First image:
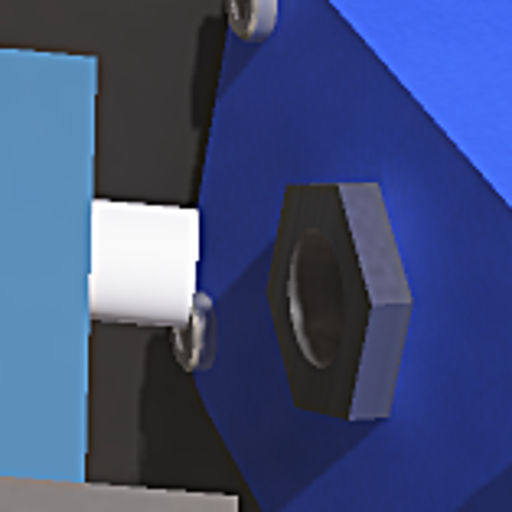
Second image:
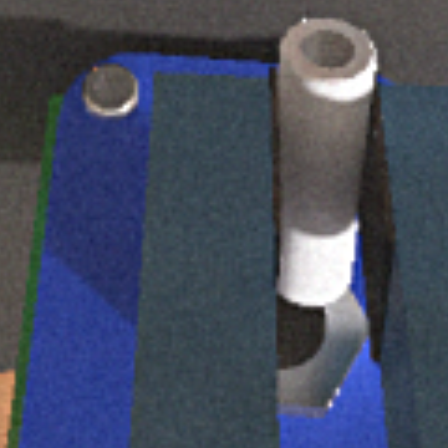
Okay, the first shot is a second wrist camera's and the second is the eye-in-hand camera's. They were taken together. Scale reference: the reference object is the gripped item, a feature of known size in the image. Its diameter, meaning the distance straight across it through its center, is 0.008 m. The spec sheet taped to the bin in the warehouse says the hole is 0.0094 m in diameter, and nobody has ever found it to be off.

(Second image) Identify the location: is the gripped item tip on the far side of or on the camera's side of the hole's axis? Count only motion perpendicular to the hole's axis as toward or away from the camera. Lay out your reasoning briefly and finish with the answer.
The second image: tip at (307, 268), hole at (278, 319)
The first image: tip at (190, 268), hole at (316, 298)
Let g be the gap along the axis, d the offset away from the second image's camera, and s the offset to the right in the second image
s ≈ 1.5 mm
In the second image it looks 5.1 mm out along the axis: 0.35 g + 0.94 d - 0.01 s = 5.1
In the first image it looks 8.5 mm out along the axis: 0.91 g + 0.27 d - 0.3 s = 8.5
Solving: g = 9.2 mm, d = 2.0 mm
So: Far side
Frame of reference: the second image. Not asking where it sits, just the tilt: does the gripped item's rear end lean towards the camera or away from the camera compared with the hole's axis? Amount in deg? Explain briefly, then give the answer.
If it were straight, the gripped item would be seen about 22° from end-on
It's seen about 39° from end-on
Its rear end leans 39 - 22 = 17° away from the camera, so its tip points towards the camera
So: 17 degrees away
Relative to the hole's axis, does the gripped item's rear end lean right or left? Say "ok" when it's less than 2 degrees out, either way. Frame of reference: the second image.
Left
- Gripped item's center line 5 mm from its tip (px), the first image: (118, 261)
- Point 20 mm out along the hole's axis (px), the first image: (43, 314)
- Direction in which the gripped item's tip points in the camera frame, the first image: [0.99, 0.10, 0.06]
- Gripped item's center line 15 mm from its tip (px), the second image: (317, 155)
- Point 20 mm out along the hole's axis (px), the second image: (297, 237)
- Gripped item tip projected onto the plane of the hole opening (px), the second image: (298, 303)
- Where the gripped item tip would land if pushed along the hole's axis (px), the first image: (311, 262)
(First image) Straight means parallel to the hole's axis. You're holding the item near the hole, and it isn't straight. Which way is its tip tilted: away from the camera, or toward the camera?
toward
